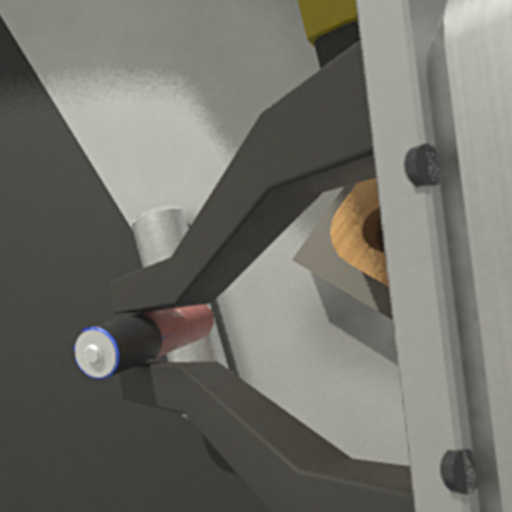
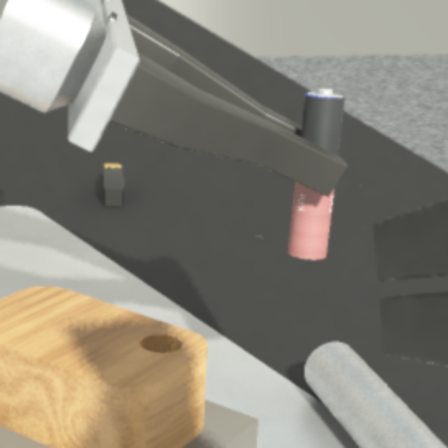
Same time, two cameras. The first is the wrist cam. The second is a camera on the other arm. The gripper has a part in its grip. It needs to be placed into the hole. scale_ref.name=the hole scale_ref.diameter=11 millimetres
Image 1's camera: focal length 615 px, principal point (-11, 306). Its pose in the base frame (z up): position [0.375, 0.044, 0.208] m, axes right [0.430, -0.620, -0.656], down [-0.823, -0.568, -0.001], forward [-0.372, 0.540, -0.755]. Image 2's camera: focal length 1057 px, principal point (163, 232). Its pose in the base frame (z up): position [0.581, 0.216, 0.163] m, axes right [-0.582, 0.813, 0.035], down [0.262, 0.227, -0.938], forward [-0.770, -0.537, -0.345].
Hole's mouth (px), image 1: (389, 228)
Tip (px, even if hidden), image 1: (193, 319)
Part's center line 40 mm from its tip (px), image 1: (105, 349)
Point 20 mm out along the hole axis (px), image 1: (373, 219)
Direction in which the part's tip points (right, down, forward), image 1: [0.68, -0.14, 0.72]
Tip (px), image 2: (306, 255)
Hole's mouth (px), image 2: (161, 342)
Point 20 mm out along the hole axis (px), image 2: (163, 271)
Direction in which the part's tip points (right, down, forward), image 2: [-0.08, 0.97, 0.21]
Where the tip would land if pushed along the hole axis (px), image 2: (301, 314)
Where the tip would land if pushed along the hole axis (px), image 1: (220, 318)
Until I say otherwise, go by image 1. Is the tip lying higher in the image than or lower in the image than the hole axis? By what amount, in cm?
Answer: Lower, 2.10 cm
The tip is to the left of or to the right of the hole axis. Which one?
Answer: Left
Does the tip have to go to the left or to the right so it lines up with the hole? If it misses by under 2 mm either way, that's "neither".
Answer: Right
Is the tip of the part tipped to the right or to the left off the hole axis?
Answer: Right
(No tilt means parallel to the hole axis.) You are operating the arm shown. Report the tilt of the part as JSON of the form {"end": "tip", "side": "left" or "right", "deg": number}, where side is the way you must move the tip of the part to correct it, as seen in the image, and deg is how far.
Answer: {"end": "tip", "side": "left", "deg": 3}
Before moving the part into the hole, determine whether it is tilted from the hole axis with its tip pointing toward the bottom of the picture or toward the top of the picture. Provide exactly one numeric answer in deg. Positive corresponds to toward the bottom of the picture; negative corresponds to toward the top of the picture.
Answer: -8
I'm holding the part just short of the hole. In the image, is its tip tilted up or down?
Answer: Up
